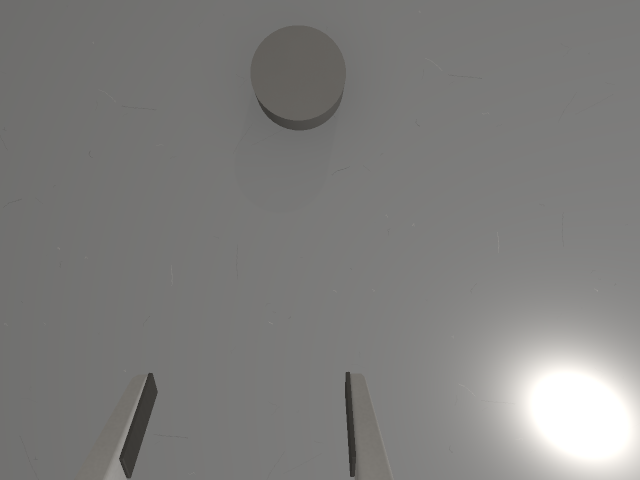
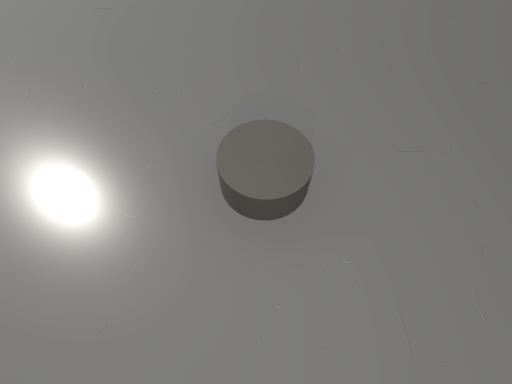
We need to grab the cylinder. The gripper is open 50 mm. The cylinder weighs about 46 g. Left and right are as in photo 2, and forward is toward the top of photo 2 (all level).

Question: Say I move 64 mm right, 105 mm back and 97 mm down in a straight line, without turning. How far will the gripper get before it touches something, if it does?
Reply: All the way
